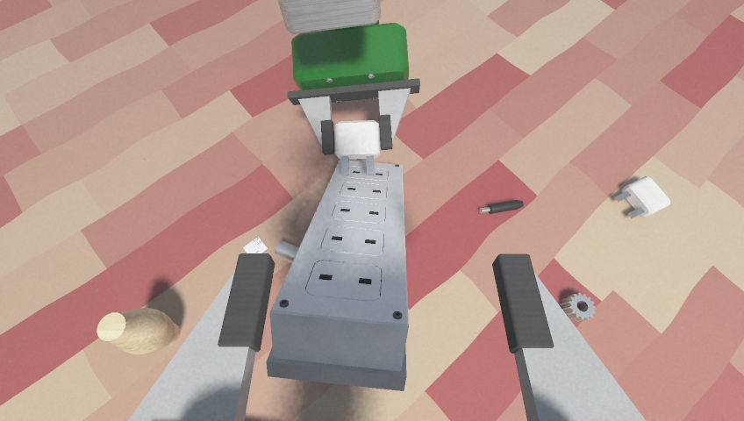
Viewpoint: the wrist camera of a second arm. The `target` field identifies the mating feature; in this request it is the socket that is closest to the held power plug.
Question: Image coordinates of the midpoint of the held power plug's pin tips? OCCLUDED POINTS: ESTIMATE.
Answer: [357, 175]

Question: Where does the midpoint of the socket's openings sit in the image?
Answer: [364, 190]

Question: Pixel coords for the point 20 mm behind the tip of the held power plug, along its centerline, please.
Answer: [357, 152]

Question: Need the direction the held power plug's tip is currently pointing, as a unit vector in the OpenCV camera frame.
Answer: [0.01, 0.99, -0.11]

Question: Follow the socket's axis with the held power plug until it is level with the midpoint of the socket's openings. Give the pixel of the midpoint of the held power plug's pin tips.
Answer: [356, 187]

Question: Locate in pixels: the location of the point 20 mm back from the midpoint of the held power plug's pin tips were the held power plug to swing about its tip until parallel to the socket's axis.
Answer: [359, 152]

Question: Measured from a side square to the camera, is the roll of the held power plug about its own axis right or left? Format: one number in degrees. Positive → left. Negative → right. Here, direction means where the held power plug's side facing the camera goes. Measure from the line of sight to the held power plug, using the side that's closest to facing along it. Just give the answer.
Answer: +5

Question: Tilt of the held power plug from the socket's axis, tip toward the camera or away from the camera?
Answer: Toward

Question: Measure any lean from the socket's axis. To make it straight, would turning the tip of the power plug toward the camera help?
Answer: No

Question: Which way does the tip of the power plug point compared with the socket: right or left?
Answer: Right

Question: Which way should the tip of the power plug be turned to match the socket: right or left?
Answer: Left

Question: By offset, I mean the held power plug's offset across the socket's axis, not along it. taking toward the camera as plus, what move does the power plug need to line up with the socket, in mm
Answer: +5.1 mm

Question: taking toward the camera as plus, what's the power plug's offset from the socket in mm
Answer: -5.1 mm

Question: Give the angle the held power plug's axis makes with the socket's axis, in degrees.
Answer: 35°
